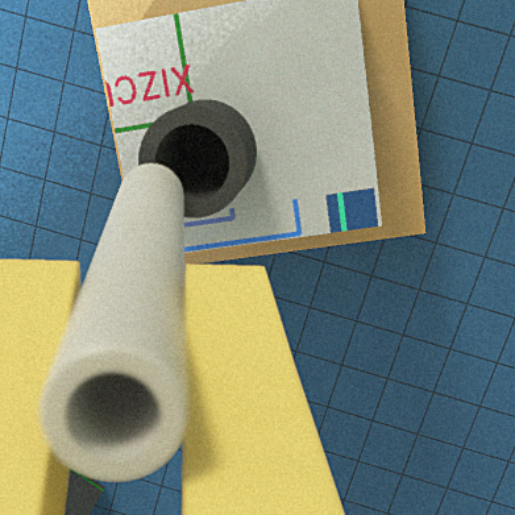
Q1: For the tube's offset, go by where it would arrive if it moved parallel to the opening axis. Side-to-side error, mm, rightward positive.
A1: -5.6 mm
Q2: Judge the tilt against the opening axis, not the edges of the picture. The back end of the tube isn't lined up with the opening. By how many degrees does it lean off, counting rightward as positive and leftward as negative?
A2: +10.0°
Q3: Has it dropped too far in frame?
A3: Yes
